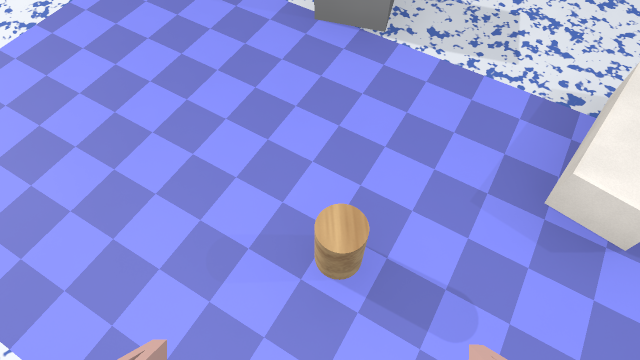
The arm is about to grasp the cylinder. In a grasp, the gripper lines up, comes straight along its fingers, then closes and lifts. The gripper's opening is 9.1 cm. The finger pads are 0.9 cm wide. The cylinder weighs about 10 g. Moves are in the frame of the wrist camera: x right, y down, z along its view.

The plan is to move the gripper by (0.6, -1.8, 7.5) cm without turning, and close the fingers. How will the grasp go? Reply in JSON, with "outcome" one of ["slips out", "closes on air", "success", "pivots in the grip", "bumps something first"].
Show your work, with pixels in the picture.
Open fingertips: (237, 251) and (425, 254)
Their height above the table: 1.6 cm
Way in: clear.
The fingers overlap it by 1.9 cm from their tips.
Width at the pads: 2.4 cm
Once gripped, the pads press on it about 5° from head-on.
Weight: about 10 g
Center of mass: (340, 243)
The pads can hold that.
Answer: {"outcome": "success"}
